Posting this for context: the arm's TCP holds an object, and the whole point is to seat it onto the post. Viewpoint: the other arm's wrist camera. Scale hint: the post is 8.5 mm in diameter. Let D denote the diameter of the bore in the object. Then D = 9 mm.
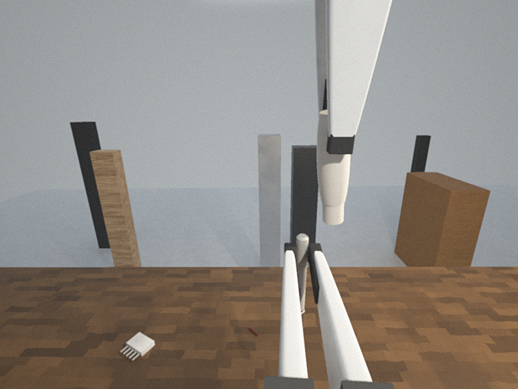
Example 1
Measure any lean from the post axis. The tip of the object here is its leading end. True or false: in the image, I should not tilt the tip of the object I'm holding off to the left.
False

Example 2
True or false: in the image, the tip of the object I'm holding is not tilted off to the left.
True

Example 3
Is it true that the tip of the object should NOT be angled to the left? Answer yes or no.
no

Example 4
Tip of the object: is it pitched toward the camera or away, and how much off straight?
Away, 9°

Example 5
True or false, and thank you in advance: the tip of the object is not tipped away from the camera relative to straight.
False

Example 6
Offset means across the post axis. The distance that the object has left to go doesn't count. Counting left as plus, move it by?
20 mm

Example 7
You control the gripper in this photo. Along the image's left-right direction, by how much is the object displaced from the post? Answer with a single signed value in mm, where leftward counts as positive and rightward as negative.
-20 mm

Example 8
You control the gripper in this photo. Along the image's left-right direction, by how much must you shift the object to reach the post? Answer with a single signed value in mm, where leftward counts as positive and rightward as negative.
+20 mm

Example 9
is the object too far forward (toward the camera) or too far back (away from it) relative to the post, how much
too far back, 16 mm

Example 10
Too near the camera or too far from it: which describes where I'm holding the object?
Too far from it.

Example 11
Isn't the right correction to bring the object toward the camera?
Yes
